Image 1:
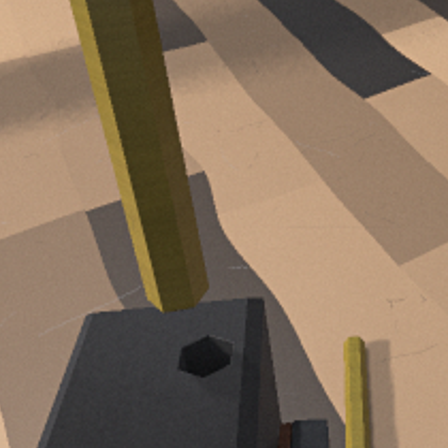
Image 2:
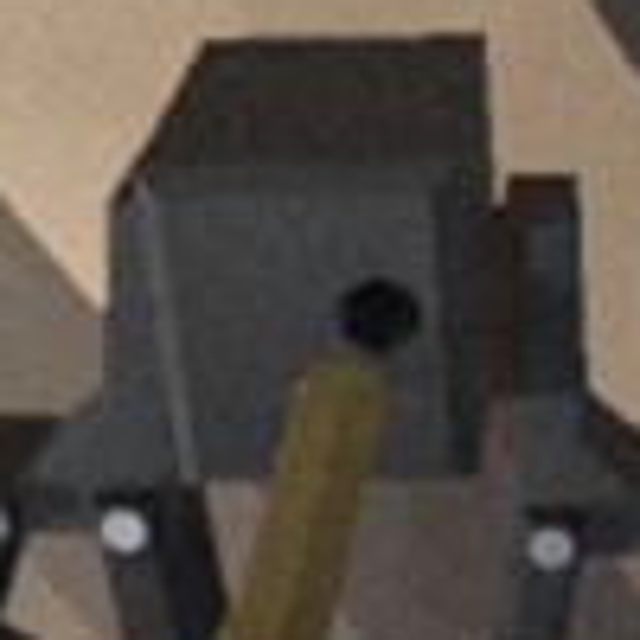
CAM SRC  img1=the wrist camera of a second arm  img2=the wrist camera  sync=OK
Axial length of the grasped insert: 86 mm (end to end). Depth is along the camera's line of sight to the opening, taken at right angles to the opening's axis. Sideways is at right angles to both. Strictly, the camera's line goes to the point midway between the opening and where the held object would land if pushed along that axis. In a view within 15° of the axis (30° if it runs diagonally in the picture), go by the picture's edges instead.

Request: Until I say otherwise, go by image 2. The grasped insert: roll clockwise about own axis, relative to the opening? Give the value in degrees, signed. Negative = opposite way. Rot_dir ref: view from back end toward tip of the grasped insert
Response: 21

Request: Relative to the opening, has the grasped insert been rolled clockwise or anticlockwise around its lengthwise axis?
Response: clockwise

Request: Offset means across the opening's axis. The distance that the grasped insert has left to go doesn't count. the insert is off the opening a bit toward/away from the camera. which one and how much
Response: away, 1 mm

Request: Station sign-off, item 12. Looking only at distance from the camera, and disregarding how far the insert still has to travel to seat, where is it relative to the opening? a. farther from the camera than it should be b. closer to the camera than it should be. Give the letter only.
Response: a
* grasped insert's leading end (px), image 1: (179, 296)
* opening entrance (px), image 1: (206, 355)
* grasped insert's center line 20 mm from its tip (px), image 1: (152, 176)
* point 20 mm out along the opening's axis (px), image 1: (183, 251)
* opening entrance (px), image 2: (380, 317)
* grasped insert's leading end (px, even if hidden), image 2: (343, 393)
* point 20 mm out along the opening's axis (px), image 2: (350, 431)
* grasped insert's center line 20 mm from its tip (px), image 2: (307, 524)
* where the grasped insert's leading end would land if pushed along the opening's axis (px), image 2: (362, 323)
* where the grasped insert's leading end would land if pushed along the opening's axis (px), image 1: (193, 359)
